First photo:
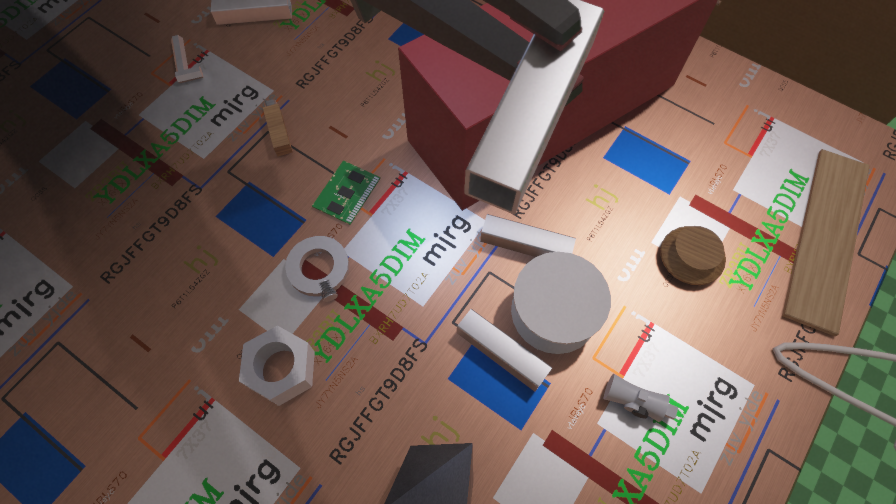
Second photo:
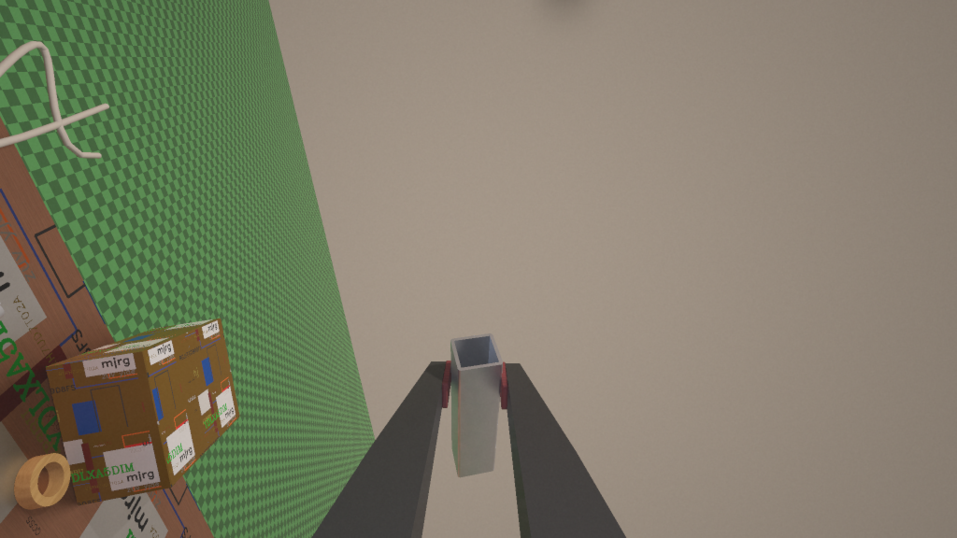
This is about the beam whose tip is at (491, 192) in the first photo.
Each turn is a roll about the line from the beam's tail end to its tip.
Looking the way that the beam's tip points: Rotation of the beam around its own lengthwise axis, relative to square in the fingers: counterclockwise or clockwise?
Counterclockwise
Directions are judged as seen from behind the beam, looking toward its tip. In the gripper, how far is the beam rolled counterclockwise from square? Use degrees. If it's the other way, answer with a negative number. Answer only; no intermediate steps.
14
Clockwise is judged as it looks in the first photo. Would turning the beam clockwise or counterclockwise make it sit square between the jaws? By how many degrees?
Counterclockwise, 14 degrees
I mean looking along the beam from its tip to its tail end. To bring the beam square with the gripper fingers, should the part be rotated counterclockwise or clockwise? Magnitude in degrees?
Counterclockwise, 14 degrees
